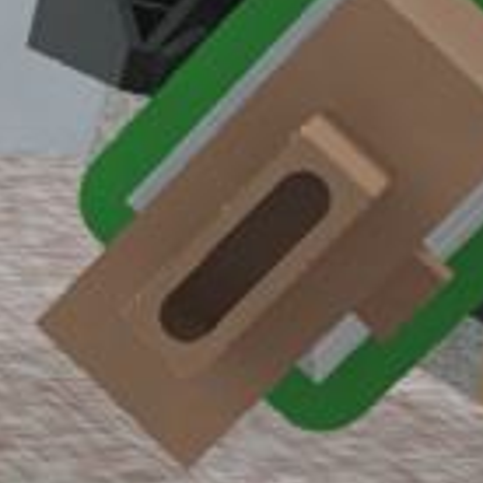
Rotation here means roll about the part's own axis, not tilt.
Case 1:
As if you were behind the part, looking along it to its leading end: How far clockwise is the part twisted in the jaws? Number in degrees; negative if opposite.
-29.3
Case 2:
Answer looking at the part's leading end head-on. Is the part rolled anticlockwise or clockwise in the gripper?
Clockwise
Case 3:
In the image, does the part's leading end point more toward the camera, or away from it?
Toward
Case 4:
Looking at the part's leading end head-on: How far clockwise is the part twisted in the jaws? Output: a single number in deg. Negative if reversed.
29.3
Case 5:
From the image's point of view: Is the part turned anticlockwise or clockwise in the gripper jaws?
Clockwise
